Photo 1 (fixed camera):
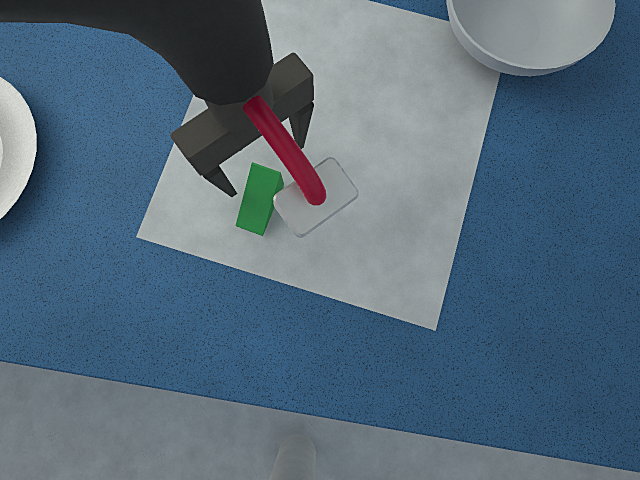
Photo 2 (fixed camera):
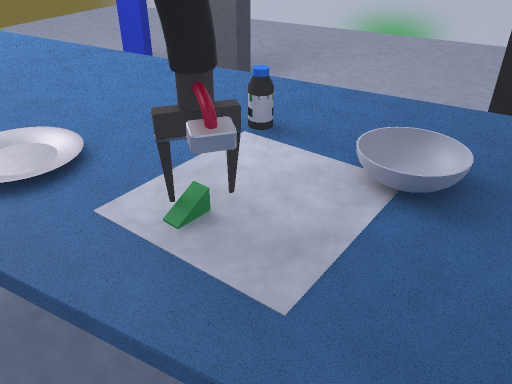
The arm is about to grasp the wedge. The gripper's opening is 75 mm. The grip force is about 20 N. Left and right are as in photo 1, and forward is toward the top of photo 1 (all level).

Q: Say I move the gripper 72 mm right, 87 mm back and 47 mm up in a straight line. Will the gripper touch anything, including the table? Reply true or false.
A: true
